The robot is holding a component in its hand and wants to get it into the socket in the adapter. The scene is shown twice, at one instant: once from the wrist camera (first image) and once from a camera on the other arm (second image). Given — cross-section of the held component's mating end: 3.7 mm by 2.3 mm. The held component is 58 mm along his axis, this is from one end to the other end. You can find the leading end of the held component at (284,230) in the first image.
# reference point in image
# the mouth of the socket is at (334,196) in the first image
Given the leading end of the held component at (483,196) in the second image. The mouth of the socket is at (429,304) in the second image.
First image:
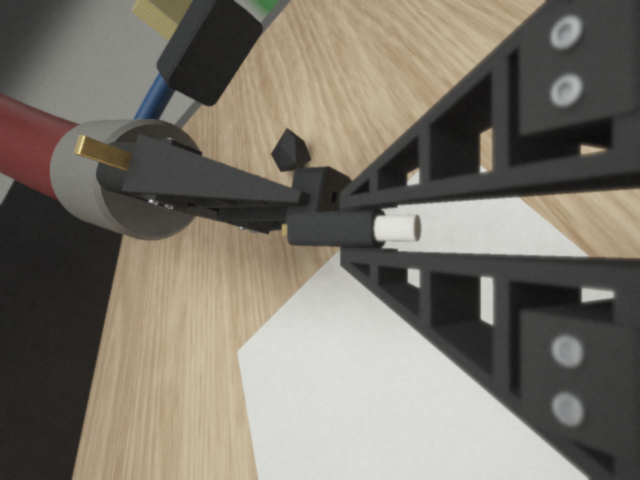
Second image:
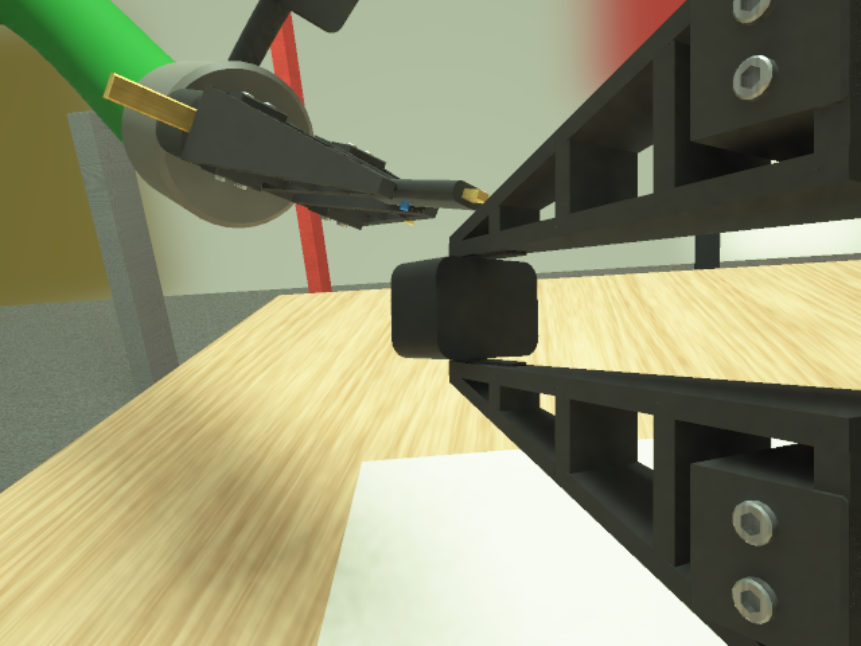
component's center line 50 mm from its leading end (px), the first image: (392,228)
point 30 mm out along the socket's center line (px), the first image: (400,195)
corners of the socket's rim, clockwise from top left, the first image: (333,191), (337,192), (335,202), (331,200)
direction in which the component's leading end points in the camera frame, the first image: [-0.63, 0.00, 0.78]
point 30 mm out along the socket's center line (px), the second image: (358,309)
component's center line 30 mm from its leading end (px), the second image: (411,193)
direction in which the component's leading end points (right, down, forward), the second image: [0.62, 0.18, -0.77]
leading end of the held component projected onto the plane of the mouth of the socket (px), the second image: (491,194)
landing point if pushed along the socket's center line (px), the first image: (278,229)

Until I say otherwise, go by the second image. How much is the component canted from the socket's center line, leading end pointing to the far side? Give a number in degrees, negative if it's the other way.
-2.6

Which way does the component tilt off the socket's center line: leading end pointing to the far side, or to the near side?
near side

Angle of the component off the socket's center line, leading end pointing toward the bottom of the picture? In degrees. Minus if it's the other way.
+11.6

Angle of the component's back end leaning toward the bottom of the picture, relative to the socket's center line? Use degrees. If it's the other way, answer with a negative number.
-11.6

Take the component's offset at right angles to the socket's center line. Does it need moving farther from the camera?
No.

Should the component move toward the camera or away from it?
toward

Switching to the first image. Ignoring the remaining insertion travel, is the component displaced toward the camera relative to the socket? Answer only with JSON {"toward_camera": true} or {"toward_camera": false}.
{"toward_camera": true}

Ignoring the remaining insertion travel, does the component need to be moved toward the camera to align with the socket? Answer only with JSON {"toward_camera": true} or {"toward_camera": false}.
{"toward_camera": false}
